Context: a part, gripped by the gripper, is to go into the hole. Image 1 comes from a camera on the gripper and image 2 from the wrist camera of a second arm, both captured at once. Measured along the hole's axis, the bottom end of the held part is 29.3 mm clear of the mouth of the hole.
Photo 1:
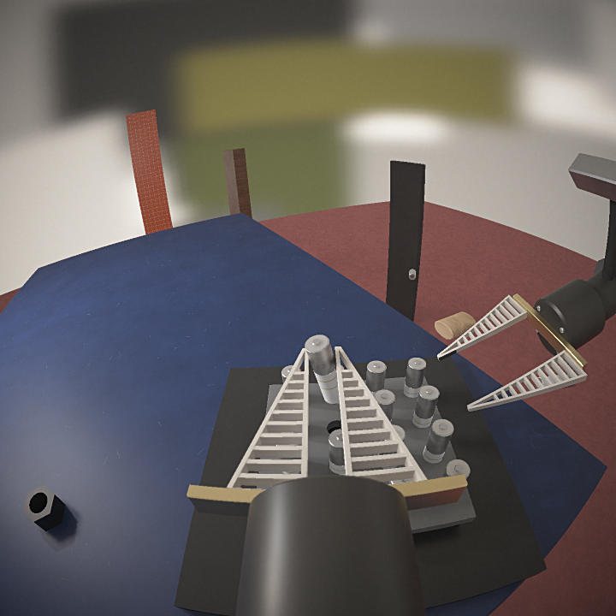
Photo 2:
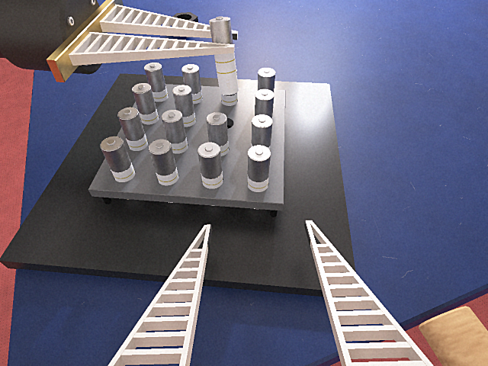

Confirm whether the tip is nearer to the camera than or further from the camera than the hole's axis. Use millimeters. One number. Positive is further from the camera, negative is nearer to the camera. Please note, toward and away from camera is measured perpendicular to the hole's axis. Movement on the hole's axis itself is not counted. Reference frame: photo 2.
0.7
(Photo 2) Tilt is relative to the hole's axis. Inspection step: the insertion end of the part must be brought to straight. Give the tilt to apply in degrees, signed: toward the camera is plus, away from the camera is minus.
-13°
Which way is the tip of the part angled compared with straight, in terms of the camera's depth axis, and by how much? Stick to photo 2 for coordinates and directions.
Toward the camera, 13°
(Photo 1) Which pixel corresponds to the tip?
(334, 395)
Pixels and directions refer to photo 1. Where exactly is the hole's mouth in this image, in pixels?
(337, 428)
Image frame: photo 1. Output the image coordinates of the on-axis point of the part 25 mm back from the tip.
(326, 371)
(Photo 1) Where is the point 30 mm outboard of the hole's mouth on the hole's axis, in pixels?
(337, 399)
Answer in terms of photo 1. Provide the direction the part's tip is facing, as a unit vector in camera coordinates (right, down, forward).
[0.26, 0.77, 0.58]
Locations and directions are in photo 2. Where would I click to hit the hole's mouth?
(224, 123)
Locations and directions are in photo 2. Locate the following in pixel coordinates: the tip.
(229, 91)
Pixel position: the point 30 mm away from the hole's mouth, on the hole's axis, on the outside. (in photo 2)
(222, 91)
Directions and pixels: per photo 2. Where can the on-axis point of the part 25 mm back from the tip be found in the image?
(224, 57)
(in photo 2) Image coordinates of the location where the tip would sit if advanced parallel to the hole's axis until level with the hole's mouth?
(230, 122)
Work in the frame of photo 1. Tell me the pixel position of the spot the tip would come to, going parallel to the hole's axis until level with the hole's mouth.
(334, 423)
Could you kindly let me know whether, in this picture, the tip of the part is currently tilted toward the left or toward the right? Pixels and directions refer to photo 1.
The tip is tilted toward the right.
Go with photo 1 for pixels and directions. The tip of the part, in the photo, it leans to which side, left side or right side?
right
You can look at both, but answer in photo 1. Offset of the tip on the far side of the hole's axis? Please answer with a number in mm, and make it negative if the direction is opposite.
4.6
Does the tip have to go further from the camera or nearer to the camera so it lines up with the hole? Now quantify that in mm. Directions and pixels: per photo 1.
4.6 mm nearer
